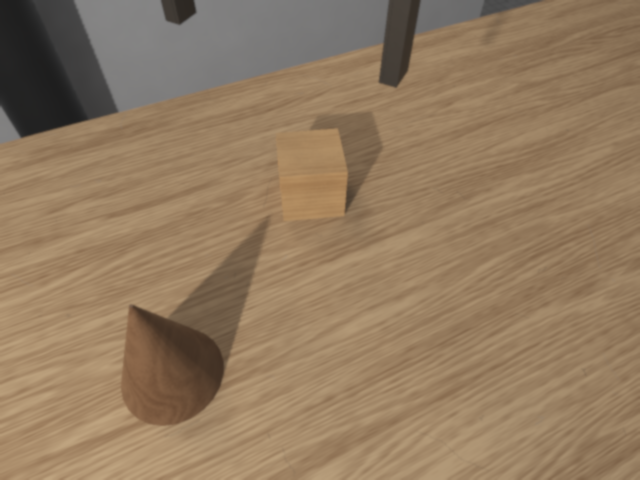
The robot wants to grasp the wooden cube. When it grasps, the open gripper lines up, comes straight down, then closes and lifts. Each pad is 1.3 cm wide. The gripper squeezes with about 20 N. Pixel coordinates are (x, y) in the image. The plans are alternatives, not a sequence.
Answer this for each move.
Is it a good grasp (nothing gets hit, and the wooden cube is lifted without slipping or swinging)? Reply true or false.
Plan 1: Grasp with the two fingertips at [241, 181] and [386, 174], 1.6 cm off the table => true
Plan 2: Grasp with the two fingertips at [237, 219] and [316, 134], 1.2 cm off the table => false
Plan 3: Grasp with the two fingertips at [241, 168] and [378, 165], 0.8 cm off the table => true
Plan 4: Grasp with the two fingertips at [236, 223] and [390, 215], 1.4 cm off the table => false
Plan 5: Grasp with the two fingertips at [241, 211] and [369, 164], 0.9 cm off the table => true
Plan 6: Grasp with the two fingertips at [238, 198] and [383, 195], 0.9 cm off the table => true
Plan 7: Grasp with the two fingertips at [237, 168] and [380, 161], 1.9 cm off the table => true
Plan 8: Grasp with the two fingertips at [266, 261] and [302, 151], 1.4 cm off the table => true
